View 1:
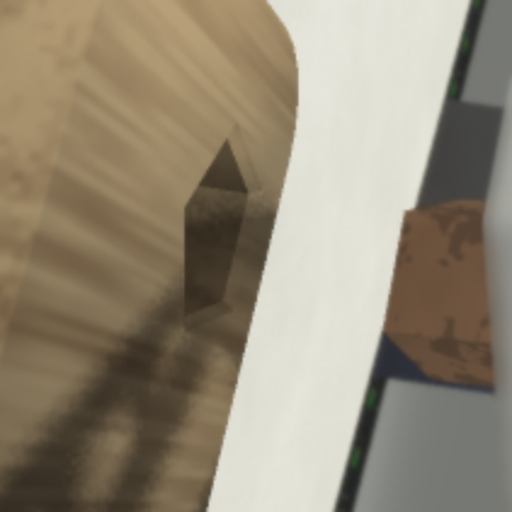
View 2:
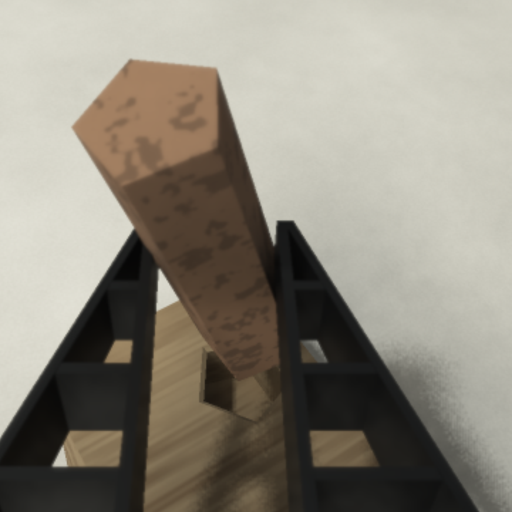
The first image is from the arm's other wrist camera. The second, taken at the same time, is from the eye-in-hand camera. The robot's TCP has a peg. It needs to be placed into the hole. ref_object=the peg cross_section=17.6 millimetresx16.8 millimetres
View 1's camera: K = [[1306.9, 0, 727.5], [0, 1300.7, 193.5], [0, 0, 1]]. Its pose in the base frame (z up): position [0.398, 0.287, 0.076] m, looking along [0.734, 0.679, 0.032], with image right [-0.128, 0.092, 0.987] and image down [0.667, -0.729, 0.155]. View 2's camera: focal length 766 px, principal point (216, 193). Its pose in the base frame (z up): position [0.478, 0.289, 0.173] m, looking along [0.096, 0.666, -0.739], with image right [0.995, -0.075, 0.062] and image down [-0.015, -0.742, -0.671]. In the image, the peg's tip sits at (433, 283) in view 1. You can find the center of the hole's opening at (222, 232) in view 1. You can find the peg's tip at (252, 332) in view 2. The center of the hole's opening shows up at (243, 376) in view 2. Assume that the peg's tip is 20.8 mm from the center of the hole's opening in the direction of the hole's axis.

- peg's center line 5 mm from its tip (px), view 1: (481, 288)
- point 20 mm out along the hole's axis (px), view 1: (431, 264)
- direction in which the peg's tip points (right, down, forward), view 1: [-0.96, -0.07, 0.28]
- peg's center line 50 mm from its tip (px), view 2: (184, 188)
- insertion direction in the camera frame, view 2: [-0.06, 0.67, 0.74]
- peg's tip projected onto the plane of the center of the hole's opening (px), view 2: (242, 388)
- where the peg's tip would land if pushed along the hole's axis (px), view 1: (211, 249)
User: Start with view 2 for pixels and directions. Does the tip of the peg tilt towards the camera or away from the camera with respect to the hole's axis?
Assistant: away
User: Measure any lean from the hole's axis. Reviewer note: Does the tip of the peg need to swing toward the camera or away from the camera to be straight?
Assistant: The tip needs to swing 13° toward the camera.
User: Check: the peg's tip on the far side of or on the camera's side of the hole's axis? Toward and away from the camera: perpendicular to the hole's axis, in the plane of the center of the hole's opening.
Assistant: camera's side
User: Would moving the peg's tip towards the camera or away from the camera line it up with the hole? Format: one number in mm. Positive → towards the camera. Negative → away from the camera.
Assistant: -2.6
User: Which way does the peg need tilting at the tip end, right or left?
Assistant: Left
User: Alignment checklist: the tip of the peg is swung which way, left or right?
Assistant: right
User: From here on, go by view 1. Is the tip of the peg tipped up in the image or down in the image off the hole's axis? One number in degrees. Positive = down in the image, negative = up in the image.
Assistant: +3
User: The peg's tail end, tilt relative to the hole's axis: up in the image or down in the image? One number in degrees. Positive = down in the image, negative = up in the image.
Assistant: -3
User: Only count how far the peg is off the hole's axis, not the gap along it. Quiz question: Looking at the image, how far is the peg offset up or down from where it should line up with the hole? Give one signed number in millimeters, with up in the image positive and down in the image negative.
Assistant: -1.8 mm
